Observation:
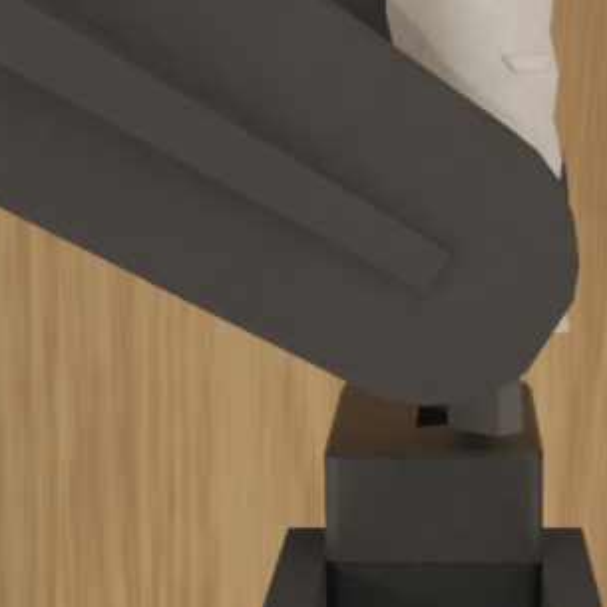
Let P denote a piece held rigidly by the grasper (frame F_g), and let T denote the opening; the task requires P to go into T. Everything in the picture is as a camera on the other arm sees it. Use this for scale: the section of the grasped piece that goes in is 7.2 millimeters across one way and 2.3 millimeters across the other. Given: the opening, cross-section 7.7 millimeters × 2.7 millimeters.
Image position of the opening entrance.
[435, 412]

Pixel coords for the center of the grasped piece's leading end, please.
[488, 431]

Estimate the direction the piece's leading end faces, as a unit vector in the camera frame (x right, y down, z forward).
[0.05, 1.00, 0.07]

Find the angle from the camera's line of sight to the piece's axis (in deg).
84 degrees

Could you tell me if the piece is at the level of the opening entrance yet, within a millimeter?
Yes

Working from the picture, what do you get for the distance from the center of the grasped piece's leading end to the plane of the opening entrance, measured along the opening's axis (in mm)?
1 mm

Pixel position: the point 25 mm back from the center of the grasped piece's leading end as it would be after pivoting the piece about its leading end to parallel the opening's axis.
[490, 56]

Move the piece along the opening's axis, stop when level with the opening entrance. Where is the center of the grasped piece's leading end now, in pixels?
[488, 441]

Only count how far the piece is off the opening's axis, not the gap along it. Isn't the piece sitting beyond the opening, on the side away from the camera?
No

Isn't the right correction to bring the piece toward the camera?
No

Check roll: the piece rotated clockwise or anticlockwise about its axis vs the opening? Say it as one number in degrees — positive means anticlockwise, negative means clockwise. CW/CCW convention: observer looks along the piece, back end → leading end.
+28

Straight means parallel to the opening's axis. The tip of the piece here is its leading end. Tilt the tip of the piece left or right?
Left

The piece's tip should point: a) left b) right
a

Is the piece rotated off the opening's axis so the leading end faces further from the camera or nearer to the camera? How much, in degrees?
Nearer, 10 degrees
